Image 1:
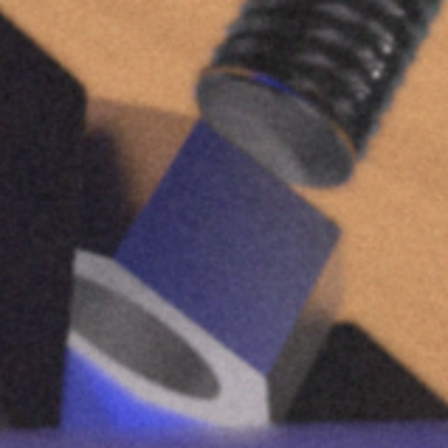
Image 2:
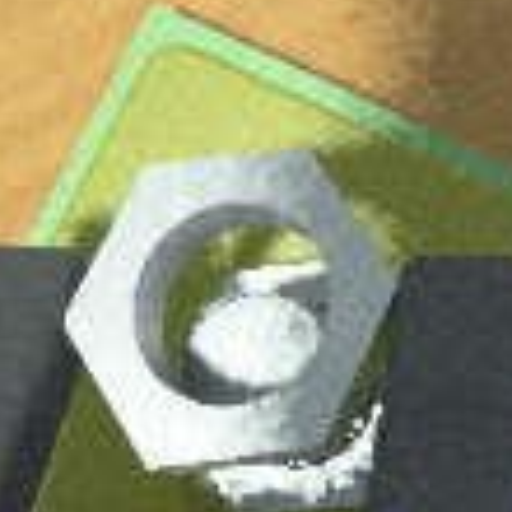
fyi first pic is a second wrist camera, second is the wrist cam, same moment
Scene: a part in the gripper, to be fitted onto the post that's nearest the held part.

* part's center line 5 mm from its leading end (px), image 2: [241, 309]
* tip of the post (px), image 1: [270, 135]
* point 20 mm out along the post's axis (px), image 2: [198, 358]
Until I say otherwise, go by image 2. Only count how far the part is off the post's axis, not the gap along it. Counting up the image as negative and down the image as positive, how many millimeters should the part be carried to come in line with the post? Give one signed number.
+2.9 mm
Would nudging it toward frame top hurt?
Yes
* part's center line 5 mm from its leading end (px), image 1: [162, 275]
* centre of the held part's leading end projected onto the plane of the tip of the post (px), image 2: [263, 323]
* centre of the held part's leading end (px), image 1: [209, 194]
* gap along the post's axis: 0.0035 m
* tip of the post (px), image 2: [257, 373]
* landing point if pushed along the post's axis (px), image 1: [240, 141]
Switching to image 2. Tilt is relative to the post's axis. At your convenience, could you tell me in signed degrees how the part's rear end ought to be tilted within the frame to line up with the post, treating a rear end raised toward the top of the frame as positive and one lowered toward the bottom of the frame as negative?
-3°
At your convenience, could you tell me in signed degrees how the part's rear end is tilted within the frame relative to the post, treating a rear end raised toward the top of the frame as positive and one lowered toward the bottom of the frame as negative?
+3°
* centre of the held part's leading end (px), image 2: [254, 319]
